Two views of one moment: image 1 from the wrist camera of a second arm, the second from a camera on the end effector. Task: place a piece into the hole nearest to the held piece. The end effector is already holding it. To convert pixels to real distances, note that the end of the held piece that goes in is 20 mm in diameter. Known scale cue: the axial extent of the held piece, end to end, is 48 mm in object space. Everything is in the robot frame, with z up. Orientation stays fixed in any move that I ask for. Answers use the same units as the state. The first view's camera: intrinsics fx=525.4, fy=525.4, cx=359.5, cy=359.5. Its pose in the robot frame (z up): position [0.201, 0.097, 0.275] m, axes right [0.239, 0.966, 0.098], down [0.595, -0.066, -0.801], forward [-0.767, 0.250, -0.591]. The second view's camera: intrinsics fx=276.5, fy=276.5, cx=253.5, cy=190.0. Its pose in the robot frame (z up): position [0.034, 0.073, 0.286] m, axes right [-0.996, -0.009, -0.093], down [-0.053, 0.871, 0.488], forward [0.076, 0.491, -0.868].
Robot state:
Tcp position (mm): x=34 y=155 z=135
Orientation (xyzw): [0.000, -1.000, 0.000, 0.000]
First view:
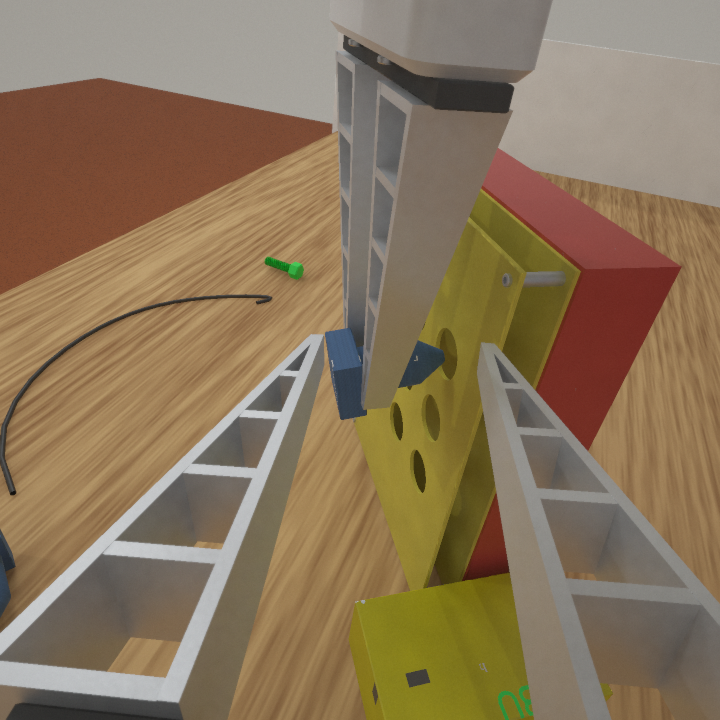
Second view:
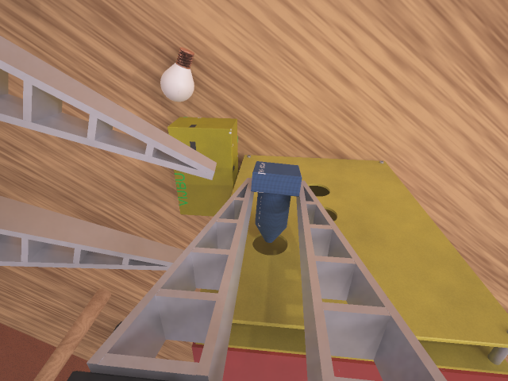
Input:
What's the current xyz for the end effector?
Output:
x=34 y=155 z=135

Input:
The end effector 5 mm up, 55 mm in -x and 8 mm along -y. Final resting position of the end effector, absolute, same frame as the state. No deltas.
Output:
x=-21 y=147 z=140

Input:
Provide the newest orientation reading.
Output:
[0.000, -1.000, 0.000, 0.000]

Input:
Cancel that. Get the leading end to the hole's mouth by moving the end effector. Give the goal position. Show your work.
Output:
Now at x=34 y=155 z=135
Move by x=-1 y=2 z=0
x: 34 - 1 = 33
y: 155 + 2 = 157
z: 135 + 0 = 135
So: x=33 y=157 z=135
